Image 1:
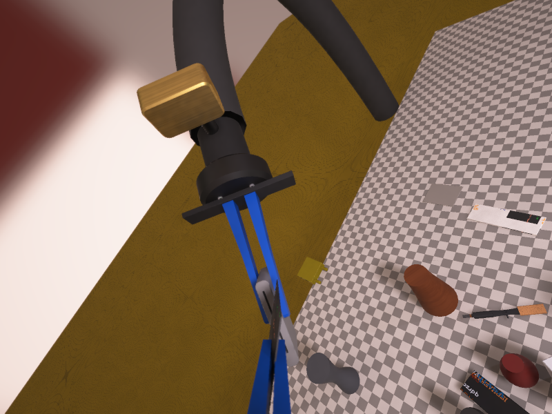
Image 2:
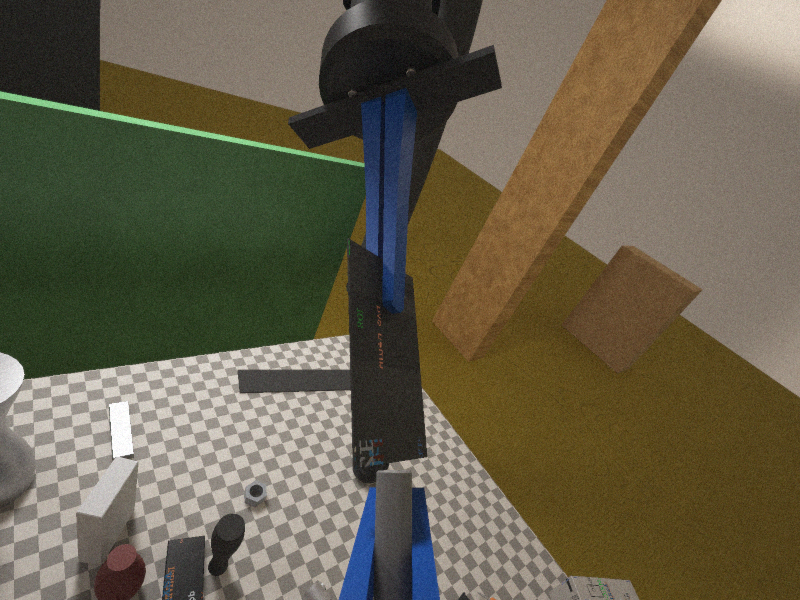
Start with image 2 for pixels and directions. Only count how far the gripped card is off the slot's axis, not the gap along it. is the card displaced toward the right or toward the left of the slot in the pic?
toward the left
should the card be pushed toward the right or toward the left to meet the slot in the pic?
toward the right
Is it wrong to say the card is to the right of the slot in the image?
Yes
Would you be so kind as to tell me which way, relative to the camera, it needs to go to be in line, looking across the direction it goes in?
Away from the camera
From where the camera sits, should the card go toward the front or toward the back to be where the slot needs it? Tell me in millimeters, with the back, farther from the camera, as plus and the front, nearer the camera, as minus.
+8.8 mm
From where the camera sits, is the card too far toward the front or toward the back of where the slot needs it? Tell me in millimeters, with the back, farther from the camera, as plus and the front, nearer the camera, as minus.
-8.8 mm
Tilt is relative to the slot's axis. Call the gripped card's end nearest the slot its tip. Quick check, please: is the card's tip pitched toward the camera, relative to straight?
No
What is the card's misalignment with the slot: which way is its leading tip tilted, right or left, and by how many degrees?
Right, 4 degrees
